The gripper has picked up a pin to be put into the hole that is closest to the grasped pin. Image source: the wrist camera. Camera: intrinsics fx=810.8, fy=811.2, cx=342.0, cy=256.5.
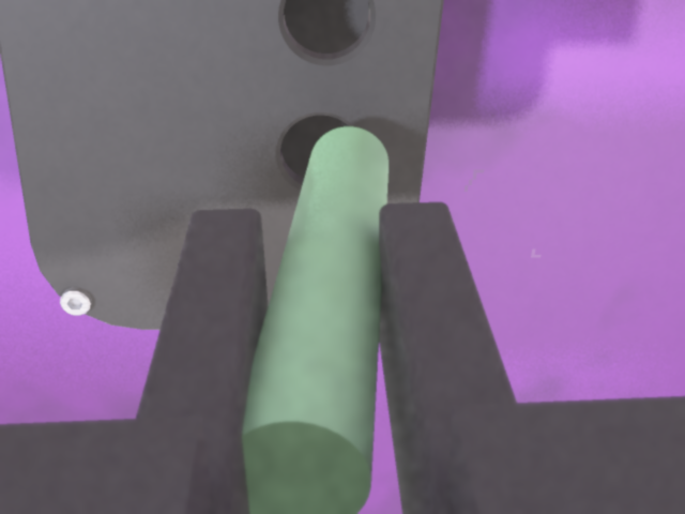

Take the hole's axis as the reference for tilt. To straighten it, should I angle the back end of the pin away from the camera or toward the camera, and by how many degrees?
Away from the camera, 3 degrees

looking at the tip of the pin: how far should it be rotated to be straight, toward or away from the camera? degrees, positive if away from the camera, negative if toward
-3°

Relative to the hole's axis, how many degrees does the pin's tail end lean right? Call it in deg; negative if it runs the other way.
-7

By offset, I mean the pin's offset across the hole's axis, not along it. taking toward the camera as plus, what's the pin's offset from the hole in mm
+1.4 mm

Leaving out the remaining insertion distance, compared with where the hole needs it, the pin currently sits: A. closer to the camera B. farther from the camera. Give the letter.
A

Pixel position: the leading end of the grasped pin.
[349, 164]

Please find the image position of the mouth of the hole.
[320, 154]

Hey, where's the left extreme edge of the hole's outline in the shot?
[280, 158]

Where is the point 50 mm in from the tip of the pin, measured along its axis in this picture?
[304, 432]

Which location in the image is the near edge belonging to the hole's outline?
[316, 117]

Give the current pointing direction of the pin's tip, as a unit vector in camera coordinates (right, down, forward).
[0.07, -0.48, 0.88]

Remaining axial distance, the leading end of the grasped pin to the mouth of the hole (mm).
7.0 mm

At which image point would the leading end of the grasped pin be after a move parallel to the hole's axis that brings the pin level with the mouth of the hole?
[346, 142]

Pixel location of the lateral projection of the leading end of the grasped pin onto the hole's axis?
[321, 177]

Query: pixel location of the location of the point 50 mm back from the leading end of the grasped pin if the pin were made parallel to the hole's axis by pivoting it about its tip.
[387, 454]
